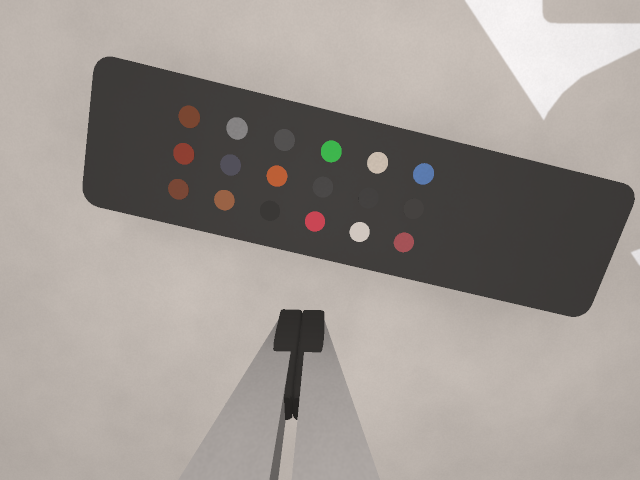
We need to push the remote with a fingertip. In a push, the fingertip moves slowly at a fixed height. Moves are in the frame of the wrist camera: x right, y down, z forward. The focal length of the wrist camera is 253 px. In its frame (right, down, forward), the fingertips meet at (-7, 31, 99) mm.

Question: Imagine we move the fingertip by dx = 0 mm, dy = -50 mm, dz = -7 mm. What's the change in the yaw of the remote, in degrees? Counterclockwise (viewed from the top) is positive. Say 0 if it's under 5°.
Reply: -16

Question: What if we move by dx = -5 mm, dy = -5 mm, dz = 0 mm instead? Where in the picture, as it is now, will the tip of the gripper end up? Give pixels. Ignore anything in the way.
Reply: (288, 307)
